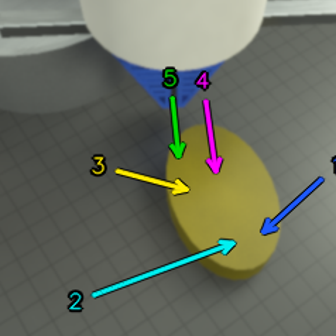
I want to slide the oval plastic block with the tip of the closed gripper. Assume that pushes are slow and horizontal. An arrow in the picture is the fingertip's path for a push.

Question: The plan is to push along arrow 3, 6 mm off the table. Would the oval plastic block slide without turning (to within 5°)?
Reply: Yes.
